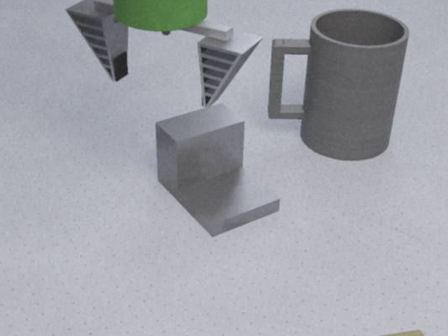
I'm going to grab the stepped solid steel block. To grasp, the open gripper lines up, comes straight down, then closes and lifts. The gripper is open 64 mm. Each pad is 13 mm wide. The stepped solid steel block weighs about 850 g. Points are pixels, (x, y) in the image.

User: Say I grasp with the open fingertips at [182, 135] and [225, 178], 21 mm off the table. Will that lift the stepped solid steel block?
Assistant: Yes.
